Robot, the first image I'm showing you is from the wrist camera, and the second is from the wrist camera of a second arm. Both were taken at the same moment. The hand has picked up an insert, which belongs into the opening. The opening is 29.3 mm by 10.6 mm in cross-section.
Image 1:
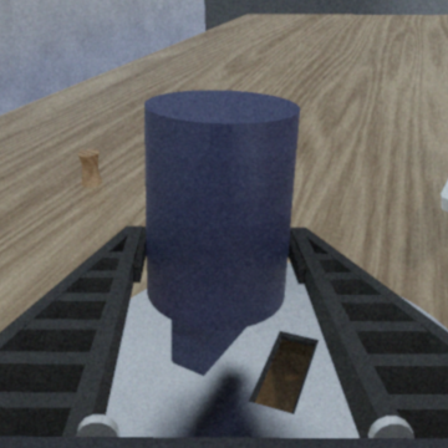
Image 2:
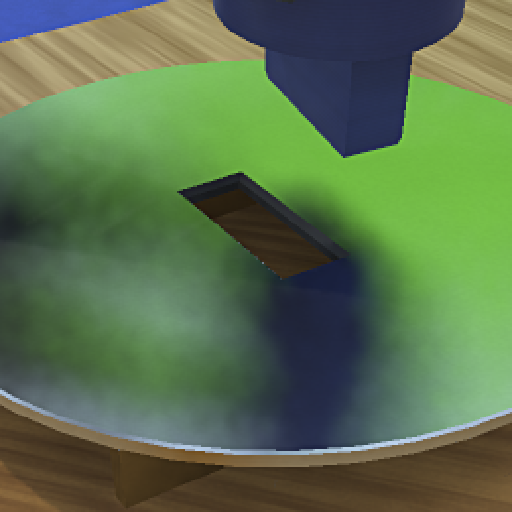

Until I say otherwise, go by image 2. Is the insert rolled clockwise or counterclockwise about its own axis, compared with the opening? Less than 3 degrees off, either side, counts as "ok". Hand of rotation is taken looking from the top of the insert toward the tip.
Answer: clockwise

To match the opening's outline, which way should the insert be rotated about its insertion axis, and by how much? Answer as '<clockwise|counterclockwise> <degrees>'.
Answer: counterclockwise 7.7

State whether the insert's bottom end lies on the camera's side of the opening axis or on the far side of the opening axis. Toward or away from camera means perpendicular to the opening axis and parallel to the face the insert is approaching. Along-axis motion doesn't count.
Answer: far side

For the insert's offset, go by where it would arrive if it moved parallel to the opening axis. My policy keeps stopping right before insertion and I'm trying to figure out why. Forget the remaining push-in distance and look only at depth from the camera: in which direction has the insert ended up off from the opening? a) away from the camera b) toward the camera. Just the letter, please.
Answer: a

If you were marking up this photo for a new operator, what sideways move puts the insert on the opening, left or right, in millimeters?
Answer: Left, 10.5 mm

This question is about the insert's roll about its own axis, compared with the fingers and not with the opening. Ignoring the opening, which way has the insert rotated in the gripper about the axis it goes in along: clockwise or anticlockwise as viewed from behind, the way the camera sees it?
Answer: clockwise

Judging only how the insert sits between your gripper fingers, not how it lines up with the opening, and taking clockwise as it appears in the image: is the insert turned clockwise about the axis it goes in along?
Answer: Yes

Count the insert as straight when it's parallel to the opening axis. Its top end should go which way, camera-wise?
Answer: Away from the camera.

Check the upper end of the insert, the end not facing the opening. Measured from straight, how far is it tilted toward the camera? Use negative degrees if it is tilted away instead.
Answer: 4.4°

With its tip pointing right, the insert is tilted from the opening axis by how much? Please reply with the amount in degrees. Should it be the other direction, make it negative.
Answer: -0.7
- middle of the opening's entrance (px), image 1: (286, 368)
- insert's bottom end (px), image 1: (213, 342)
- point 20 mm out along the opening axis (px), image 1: (287, 309)
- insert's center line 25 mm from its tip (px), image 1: (216, 262)
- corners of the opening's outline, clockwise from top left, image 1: (281, 333), (315, 341), (291, 410), (253, 399)
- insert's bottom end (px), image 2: (329, 109)
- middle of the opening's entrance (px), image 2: (260, 221)
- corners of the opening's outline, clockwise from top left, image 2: (185, 192), (239, 175), (341, 253), (284, 274)
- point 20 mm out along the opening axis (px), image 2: (261, 95)
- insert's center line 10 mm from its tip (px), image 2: (334, 48)
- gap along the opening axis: 0.0102 m
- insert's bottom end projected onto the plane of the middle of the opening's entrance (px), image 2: (326, 169)
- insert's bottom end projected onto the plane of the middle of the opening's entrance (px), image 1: (214, 371)

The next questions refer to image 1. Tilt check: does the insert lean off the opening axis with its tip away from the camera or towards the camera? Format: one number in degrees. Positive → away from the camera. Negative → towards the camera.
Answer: -3.1

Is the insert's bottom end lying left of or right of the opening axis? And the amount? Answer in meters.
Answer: 0.0206 m left

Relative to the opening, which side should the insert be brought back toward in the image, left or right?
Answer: Right
